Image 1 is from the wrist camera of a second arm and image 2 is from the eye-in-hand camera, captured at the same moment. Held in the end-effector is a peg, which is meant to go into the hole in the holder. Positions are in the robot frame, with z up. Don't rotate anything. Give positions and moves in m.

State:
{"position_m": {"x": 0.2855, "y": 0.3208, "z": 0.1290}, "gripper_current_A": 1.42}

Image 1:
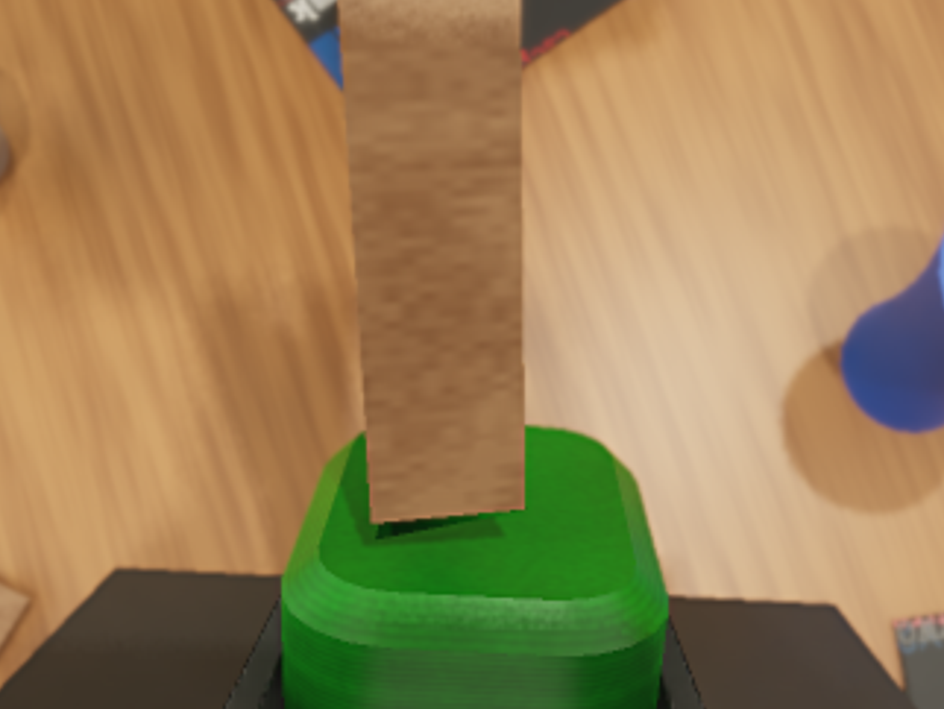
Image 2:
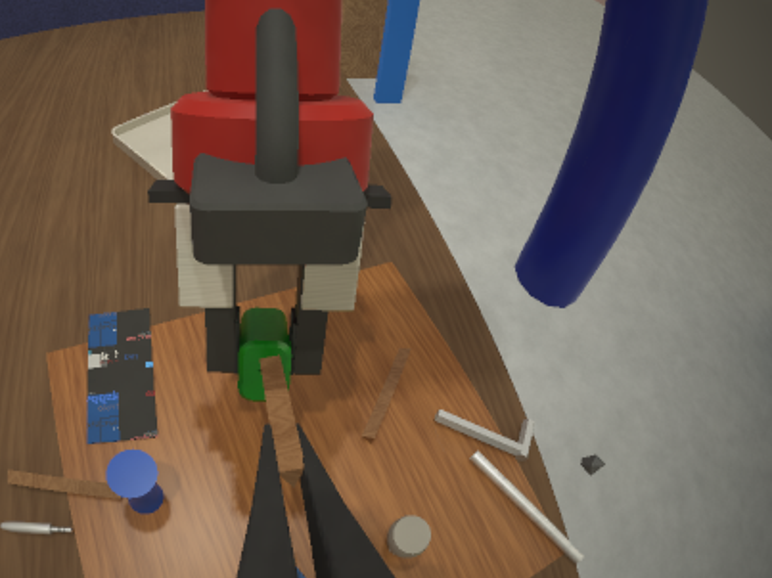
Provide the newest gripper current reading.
1.42 A
